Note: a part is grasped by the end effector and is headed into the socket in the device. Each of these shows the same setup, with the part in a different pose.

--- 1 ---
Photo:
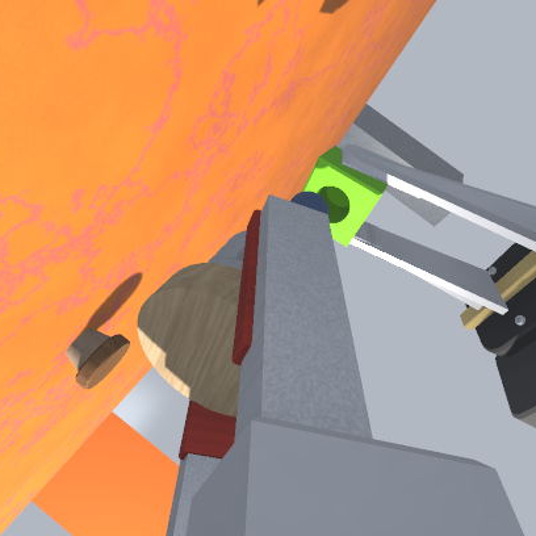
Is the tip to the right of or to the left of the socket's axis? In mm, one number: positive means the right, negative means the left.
-3.8

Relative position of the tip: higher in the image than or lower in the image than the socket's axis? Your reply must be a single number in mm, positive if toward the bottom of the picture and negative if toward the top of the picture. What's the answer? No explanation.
-3.5

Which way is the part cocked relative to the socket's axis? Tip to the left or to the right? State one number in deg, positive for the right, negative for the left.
-5

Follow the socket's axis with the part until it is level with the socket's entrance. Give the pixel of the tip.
(322, 196)

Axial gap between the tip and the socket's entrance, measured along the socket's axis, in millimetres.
17.9 mm

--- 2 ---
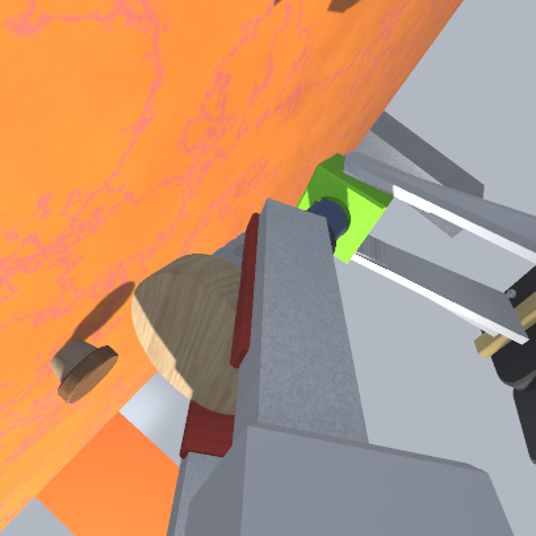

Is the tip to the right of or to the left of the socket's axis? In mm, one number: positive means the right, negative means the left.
0.0

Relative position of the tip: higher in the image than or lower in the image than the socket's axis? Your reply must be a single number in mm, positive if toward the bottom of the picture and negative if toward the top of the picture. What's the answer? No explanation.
0.0

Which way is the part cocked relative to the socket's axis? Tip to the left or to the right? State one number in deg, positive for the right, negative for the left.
0

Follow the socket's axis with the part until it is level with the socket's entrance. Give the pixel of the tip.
(329, 217)

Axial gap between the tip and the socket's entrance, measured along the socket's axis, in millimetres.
1.9 mm

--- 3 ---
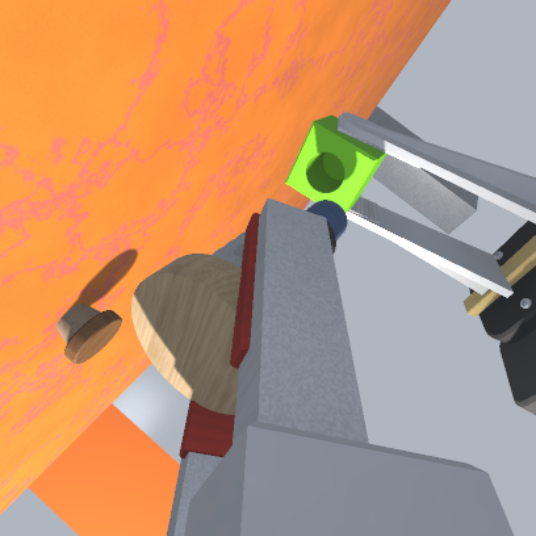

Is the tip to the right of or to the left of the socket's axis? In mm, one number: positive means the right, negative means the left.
8.6

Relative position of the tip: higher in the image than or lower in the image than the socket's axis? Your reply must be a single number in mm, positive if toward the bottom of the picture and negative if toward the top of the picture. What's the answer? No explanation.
13.7

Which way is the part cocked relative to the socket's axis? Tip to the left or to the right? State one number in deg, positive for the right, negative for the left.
1

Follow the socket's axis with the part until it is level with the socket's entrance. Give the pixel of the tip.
(340, 206)

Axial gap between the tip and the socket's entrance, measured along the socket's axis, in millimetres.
16.6 mm

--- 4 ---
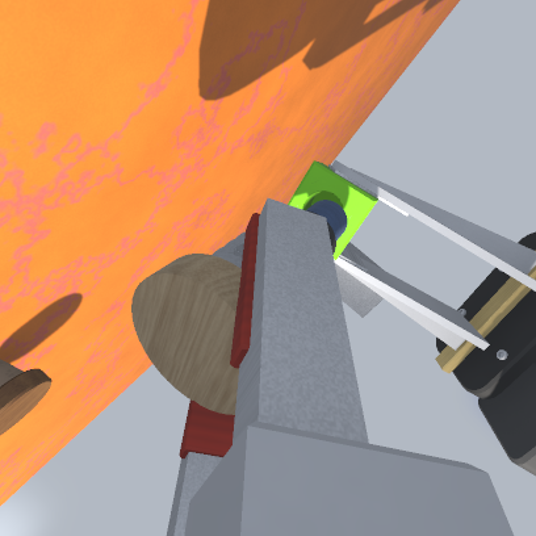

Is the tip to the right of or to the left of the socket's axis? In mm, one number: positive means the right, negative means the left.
3.4

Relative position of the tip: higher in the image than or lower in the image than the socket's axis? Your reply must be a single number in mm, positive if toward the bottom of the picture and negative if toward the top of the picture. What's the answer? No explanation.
2.2

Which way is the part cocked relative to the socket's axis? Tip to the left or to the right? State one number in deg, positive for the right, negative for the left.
12

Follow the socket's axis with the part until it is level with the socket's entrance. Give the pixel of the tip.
(330, 217)

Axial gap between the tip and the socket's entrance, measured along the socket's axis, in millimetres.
Can't tell exactly when looking along the axis: probably 0 to 13 mm. A side view would settle it.
